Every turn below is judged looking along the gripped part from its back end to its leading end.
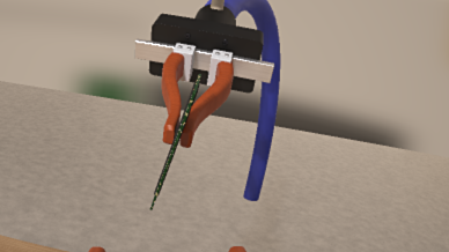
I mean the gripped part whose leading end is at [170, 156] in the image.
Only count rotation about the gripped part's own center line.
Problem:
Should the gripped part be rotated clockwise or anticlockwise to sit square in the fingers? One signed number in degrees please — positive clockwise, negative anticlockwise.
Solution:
11

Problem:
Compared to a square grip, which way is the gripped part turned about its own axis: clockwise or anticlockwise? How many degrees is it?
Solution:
anticlockwise, 11°
